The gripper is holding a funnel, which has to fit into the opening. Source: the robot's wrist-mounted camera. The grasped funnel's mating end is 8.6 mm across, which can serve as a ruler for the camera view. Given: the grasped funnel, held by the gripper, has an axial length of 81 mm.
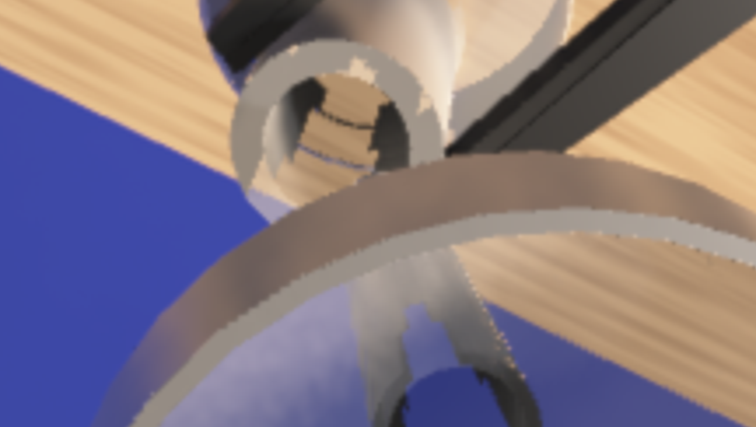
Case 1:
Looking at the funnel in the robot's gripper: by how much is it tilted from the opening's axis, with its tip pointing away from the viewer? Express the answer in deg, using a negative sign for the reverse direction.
7.2
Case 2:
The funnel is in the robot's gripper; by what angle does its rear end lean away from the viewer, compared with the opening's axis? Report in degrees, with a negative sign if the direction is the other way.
-7.2
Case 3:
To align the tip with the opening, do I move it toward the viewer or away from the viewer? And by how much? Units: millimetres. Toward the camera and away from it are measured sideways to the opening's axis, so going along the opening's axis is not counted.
Away, 1 mm
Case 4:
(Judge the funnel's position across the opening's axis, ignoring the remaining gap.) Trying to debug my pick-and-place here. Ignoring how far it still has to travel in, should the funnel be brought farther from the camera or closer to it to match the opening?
Farther
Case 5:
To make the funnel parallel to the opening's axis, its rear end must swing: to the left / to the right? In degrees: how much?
Left, 6.4 deg
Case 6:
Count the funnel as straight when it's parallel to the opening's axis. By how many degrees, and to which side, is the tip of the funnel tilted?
6.4° to the left
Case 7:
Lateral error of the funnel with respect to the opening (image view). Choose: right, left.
Right
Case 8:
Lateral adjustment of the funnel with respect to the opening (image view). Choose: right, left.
Left
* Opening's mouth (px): (336, 146)
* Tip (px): (383, 219)
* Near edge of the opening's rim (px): (353, 76)
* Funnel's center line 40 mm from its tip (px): (439, 381)
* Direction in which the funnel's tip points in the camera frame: [-0.15, -0.37, 0.91]
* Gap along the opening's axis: 19 mm
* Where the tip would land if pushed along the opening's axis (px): (398, 146)
